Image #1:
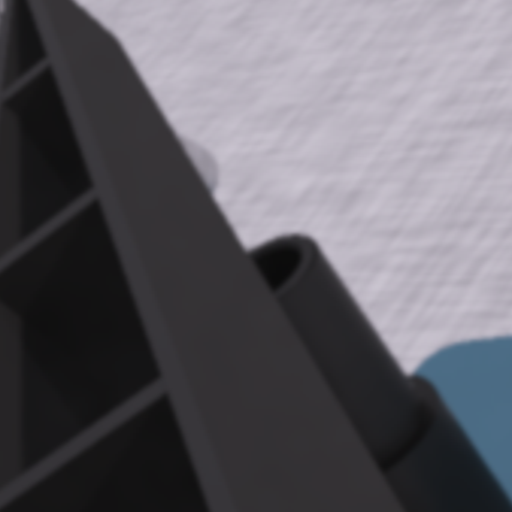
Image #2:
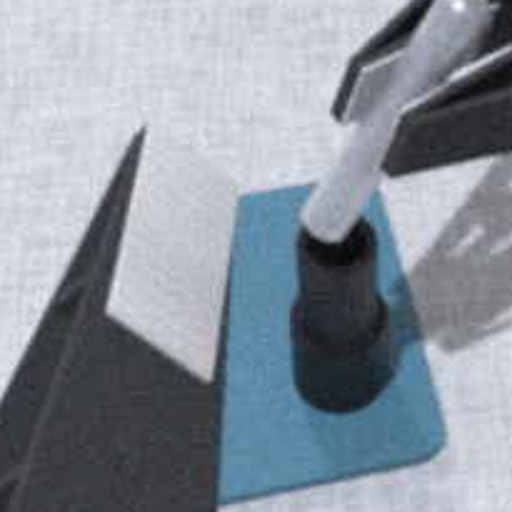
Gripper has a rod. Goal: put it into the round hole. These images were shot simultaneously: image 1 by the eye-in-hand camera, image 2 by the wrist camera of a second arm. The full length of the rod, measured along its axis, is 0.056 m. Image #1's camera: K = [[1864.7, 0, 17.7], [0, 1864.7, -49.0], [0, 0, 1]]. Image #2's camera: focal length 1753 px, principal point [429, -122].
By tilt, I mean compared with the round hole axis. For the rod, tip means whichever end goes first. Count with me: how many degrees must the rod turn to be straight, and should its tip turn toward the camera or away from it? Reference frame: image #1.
26 degrees, toward the camera.
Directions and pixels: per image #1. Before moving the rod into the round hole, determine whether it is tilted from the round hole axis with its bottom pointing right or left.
Right
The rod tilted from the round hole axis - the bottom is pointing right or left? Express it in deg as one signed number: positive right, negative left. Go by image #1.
17
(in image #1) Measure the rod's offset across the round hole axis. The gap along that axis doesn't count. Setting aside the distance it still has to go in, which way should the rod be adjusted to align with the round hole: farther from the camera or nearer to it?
Nearer
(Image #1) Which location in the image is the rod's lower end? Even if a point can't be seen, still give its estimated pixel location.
[193, 186]
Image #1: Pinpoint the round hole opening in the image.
[259, 275]
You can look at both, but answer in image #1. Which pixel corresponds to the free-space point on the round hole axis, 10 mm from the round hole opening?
[214, 210]
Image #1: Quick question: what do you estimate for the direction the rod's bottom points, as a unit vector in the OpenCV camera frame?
[0.66, 0.44, 0.60]
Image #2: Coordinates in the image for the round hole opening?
[336, 241]
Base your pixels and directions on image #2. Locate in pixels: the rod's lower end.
[321, 226]
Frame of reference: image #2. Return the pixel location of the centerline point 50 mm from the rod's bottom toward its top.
[453, 24]
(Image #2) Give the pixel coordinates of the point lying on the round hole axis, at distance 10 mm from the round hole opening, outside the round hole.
[335, 209]
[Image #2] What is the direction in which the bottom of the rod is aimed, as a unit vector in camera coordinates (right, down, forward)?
[-0.48, 0.78, 0.40]
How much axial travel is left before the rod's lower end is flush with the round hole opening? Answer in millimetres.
11.6 mm
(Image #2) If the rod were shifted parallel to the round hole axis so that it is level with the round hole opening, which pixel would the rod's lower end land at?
[322, 264]
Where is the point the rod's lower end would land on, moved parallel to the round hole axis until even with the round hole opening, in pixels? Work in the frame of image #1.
[244, 260]
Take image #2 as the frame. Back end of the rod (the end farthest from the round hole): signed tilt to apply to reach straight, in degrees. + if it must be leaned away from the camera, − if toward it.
-13°
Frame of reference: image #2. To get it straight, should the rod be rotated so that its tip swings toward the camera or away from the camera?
Away from the camera
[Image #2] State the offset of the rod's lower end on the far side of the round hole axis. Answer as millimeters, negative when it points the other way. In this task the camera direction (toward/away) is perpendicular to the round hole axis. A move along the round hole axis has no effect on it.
-5.0
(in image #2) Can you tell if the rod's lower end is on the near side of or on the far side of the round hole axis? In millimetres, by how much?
Near side, 5.0 mm
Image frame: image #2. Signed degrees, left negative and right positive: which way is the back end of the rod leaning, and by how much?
+28°
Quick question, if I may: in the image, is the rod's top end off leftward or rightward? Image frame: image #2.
It is off 28° rightward.
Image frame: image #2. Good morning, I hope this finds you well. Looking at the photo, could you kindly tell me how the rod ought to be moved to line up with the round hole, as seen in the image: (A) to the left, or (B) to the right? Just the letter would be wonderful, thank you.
B
